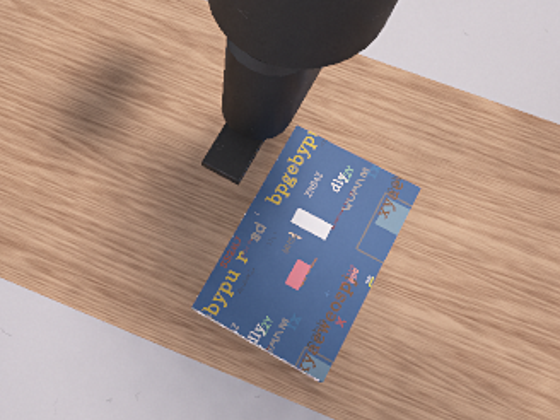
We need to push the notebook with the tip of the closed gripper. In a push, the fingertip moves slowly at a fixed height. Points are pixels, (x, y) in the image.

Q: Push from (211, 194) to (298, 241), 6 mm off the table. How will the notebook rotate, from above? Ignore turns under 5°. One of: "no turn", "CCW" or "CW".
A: no turn
